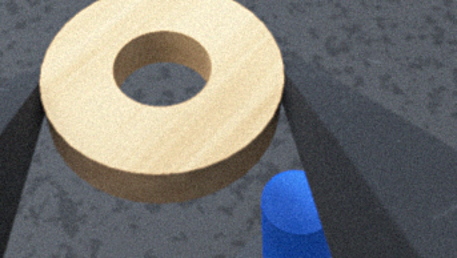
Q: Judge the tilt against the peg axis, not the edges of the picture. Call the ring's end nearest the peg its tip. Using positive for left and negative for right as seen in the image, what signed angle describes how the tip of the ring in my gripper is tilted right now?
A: 4°

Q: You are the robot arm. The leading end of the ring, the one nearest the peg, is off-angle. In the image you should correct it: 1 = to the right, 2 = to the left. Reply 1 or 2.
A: 1

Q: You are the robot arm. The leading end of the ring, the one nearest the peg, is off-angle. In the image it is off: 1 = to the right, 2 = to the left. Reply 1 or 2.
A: 2

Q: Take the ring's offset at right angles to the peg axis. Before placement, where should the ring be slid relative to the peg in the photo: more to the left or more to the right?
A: It should be slid more to the right.

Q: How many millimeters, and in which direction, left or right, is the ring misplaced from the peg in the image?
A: 24.6 mm, left

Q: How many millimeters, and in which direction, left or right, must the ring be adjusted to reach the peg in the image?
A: 24.6 mm, right

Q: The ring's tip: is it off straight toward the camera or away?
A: Away, by 5°.

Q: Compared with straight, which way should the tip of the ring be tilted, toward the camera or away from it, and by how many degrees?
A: Toward the camera, 5°

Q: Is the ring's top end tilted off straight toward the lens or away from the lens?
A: Toward the lens, 5 degrees.

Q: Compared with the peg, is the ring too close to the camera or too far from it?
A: Too close

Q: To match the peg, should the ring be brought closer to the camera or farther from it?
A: Farther
